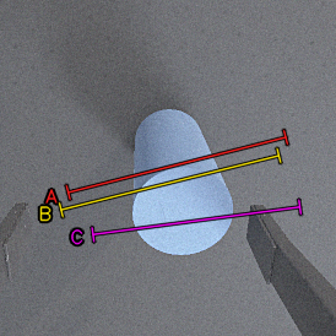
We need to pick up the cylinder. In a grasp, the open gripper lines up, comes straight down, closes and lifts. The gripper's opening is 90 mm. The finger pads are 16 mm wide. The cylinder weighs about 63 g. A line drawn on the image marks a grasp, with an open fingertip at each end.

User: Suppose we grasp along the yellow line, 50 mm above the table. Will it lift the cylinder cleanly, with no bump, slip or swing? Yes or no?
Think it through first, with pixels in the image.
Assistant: Open fingertips: (61, 209) and (278, 155)
Way in: clear.
The fingers overlap it by 22 mm from their tips.
Width at the pads: 34 mm
Once gripped, the pads press on it head-on.
Weight: about 63 g
Center of mass: (174, 170), 2 mm horizontally from the middle of where it's gripped
The pads can hold that.
Answer: Yes
